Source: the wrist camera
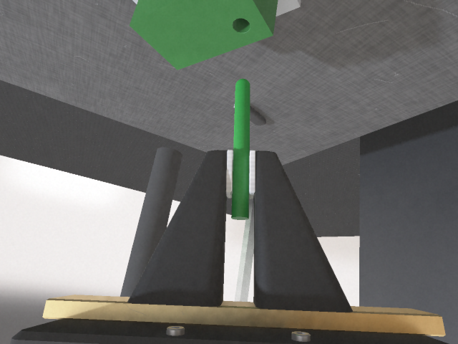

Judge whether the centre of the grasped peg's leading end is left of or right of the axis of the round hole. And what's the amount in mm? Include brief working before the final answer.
Tip at [242, 80], round hole at [241, 26]
Gap along the axis ≈ 30.4 mm
Pushed straight in, it lands at [251, 29]
Its miss has a component of 10.6 px right
Scale that way ≈ 2.01 px/mm
Offset = 10.6 / 2.01 = 5.3 mm
Answer: Right, 5.3 mm

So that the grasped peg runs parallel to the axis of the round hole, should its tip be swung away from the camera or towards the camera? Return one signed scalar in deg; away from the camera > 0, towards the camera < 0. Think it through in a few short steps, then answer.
Tip at [242, 80]
50 mm back along its center line: [240, 183]
If it were straight, that would be at [225, 182]
The difference has a component of 0.6 px towards the camera
At about 0.72 px/mm, that's 0.6 / 0.72 = 0.8 mm
Its rear end leans asin(0.8 / 50) = 1° that way, so its tip points away from the camera
Answer: -1

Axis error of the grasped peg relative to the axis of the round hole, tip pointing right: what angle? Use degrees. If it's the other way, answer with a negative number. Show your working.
Tip at [242, 80]
50 mm back along its center line: [240, 183]
If it were straight, that would be at [225, 182]
The difference has a component of 15.0 px right
At about 2.46 px/mm, that's 15.0 / 2.46 = 6.1 mm
Its rear end leans asin(6.1 / 50) = 7° that way, so its tip points left
Answer: -7

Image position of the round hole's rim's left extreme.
[232, 24]

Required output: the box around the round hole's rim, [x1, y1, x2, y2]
[232, 18, 250, 33]

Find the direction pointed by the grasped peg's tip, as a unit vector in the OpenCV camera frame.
[0.03, -0.94, 0.33]

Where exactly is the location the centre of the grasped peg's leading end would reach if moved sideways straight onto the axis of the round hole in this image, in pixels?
[231, 76]

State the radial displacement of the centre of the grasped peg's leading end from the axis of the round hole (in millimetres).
5.4 mm
